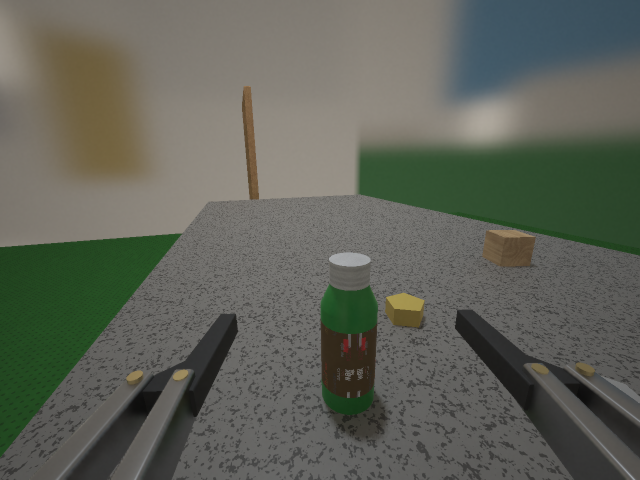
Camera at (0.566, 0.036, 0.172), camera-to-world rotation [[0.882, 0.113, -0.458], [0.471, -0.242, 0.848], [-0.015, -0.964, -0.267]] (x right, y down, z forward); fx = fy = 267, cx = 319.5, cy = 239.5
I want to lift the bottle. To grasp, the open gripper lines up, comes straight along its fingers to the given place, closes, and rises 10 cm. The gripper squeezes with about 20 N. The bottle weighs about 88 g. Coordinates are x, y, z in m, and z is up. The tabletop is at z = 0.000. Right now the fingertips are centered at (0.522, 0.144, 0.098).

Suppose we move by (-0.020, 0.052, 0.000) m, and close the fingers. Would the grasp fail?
No
